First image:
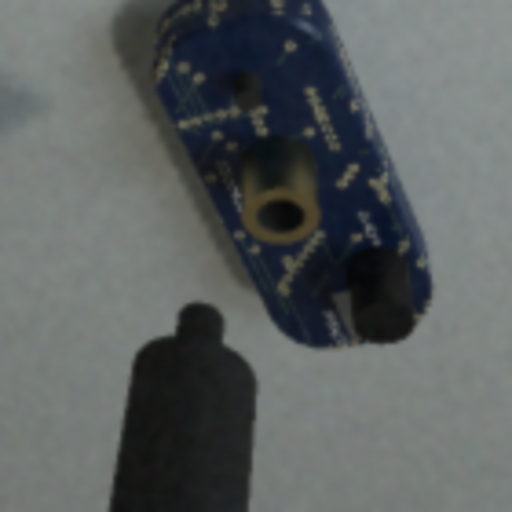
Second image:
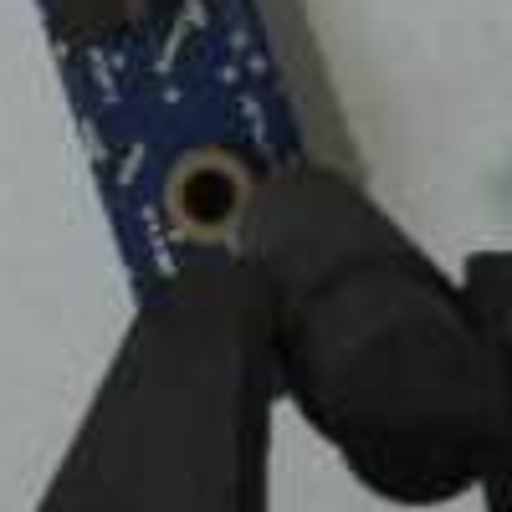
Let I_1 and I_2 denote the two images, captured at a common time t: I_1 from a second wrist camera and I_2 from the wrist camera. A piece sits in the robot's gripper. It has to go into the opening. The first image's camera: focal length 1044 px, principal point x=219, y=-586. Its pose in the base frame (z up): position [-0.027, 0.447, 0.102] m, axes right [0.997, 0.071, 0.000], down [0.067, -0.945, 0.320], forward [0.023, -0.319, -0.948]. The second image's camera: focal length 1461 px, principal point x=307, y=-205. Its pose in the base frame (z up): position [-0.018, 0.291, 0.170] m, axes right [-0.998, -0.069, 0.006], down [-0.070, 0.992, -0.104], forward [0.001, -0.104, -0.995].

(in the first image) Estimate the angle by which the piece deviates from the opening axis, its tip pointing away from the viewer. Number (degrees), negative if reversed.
0
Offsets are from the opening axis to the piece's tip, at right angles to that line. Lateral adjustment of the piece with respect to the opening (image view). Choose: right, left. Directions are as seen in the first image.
Right
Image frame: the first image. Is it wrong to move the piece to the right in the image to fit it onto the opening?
No
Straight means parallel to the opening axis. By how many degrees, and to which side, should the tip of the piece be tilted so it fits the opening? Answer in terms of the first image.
7° to the left
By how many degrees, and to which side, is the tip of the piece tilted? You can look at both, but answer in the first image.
7° to the right
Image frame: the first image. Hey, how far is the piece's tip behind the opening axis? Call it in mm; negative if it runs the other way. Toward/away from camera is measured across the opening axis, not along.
-1.1
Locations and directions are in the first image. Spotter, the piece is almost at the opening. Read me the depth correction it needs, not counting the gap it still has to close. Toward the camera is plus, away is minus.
-1.1 mm
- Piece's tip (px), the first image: x=201, y=317
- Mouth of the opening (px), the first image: x=281, y=216
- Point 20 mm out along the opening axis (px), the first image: x=292, y=423
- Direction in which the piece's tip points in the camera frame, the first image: [0.12, -0.32, 0.94]
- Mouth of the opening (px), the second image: x=209, y=196
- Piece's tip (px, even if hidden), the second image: x=299, y=225
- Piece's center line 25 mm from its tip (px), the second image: x=336, y=282
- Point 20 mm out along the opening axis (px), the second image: x=196, y=234
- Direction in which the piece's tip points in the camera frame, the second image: [-0.12, 0.11, 0.99]
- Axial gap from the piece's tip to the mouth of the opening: 11.1 mm
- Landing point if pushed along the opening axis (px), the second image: x=298, y=205
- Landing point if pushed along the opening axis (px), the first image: x=203, y=211
